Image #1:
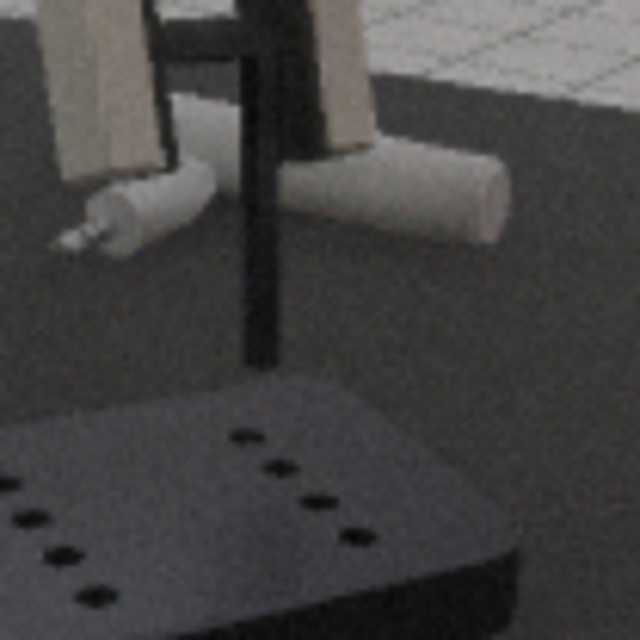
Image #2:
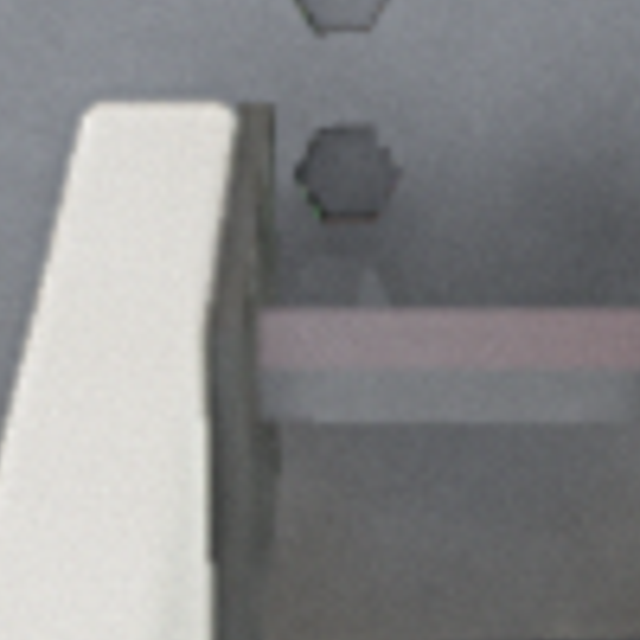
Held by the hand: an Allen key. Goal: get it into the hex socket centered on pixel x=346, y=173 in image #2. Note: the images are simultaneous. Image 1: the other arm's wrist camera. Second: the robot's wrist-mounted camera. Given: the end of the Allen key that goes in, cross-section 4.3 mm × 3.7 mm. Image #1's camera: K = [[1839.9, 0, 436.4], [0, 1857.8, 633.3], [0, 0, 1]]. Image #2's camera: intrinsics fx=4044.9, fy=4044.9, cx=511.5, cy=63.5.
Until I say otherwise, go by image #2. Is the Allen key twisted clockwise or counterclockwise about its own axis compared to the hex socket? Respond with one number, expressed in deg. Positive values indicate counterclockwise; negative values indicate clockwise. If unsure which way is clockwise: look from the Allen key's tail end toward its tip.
-2
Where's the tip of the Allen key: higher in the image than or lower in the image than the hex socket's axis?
Lower
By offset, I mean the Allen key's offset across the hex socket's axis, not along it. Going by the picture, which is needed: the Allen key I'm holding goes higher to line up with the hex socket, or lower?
higher
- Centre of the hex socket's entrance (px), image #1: (280, 467)
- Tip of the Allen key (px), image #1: (262, 364)
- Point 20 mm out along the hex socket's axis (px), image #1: (284, 288)
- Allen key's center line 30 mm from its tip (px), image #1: (259, 77)
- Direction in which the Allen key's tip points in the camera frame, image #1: [-0.04, 0.86, 0.51]
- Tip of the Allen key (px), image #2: (339, 299)
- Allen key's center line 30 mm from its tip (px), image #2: (327, 354)
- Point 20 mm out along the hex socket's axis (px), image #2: (331, 184)
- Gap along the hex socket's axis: 9.7 mm
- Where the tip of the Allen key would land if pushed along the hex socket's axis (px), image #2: (346, 287)
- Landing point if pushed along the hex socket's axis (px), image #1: (261, 448)
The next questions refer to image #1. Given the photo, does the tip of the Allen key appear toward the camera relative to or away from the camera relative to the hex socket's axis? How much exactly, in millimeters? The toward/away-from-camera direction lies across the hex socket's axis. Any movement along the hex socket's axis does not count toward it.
Away, 4.6 mm
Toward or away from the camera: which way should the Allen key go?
Toward the camera
